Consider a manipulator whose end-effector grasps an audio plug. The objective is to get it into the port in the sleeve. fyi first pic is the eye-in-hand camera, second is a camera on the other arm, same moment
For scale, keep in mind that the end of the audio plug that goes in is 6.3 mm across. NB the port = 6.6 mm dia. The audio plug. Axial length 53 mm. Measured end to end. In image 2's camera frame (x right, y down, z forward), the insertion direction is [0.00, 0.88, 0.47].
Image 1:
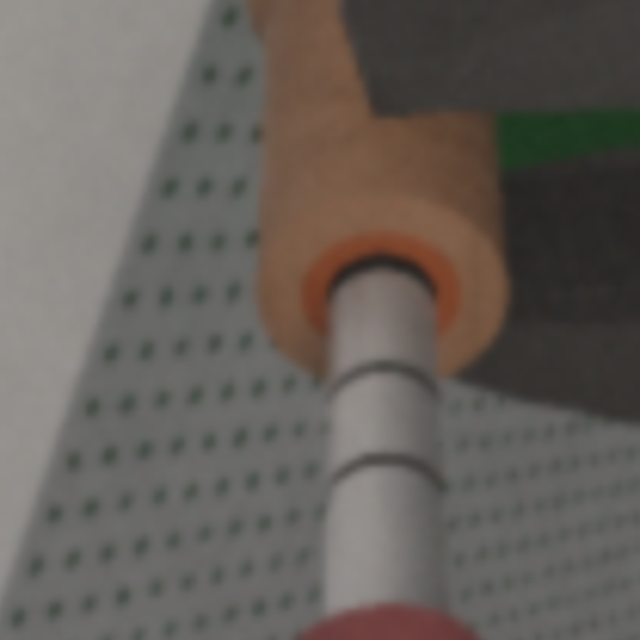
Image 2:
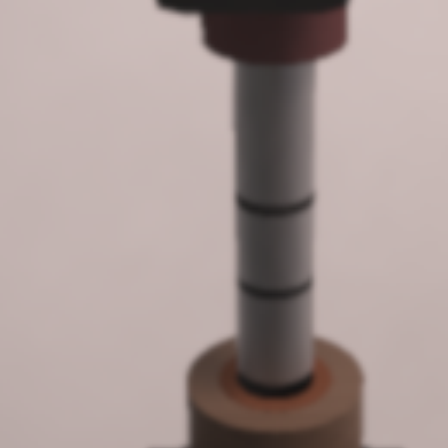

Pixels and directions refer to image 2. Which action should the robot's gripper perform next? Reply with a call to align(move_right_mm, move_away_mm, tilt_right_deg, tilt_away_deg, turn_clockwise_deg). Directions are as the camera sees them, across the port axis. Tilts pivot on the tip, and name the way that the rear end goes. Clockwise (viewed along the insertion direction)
align(0.0, 0.0, 0, 0, 0)
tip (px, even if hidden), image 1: [382, 302]
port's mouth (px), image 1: [381, 295]
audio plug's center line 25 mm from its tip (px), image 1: [387, 608]
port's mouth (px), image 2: [275, 378]
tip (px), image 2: [275, 372]
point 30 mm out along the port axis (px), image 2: [274, 45]
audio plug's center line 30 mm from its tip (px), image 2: [274, 38]
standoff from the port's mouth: 0.6 mm
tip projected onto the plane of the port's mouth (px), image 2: [275, 378]
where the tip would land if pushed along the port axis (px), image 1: [381, 295]
